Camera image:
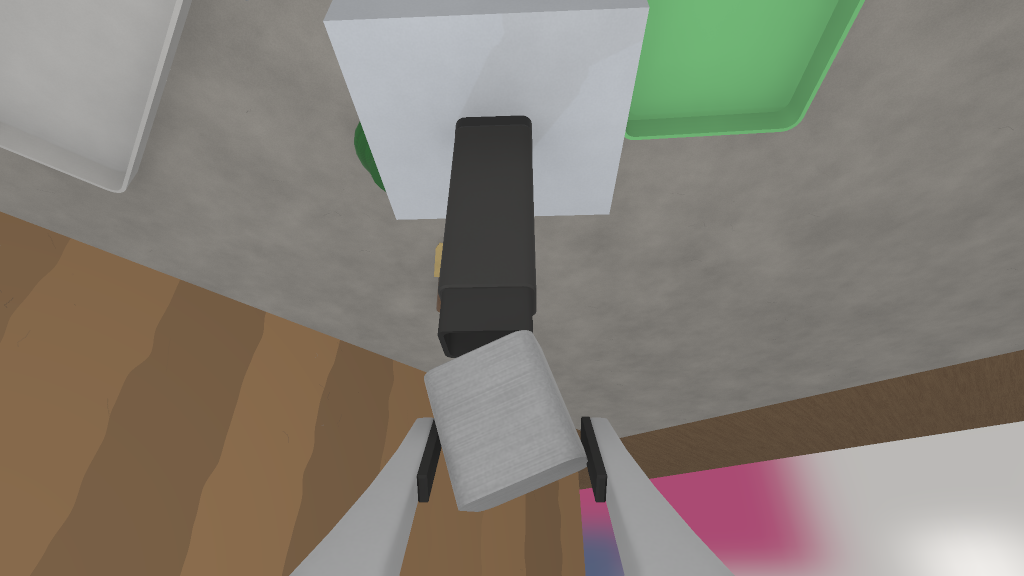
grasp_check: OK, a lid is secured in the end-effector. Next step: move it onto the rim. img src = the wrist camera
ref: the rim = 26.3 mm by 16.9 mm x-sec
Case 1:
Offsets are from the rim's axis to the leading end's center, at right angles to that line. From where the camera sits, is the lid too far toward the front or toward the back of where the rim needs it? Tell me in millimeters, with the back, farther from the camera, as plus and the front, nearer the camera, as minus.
-3.6 mm
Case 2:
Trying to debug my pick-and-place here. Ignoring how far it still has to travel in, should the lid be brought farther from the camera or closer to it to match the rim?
Farther
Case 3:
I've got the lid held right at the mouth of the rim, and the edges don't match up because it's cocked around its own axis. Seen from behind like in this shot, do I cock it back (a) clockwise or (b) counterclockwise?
a
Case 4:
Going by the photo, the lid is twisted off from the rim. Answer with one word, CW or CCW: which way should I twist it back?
CW
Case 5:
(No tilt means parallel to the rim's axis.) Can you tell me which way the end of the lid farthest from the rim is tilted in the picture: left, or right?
Right
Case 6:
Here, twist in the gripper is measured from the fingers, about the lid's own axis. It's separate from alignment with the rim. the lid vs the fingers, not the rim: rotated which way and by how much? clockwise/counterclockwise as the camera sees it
counterclockwise, 15.4°
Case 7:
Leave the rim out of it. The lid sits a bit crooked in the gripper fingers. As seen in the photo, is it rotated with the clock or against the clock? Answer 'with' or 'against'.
against
